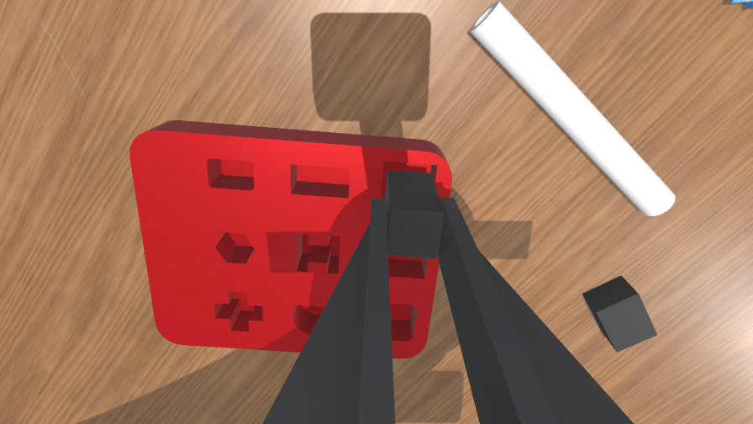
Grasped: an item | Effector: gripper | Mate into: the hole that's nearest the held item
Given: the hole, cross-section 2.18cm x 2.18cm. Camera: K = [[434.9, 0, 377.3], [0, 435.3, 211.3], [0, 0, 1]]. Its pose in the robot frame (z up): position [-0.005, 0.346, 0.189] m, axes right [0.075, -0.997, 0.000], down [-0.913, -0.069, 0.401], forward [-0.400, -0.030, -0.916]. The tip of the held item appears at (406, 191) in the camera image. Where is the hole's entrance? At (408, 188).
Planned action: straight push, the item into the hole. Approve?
Yes. It's lined up and straight, so guide it straight in.

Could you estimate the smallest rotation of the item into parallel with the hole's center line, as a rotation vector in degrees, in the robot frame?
[0, 0, 0]

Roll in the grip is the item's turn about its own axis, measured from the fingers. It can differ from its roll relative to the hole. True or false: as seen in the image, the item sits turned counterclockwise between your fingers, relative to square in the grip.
False

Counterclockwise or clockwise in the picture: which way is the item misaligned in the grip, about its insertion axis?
clockwise

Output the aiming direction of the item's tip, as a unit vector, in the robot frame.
[0.00, 0.00, -1.00]

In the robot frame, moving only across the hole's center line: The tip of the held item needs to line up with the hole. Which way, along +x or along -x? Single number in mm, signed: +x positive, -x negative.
+1.5
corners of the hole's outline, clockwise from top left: (384, 161), (437, 165), (430, 214), (379, 210)
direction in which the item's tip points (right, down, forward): [0.00, -0.40, 0.92]
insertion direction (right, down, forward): [0.00, -0.40, 0.92]
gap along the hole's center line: 0.2 mm
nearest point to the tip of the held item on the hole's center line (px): (408, 188)
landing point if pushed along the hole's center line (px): (406, 191)
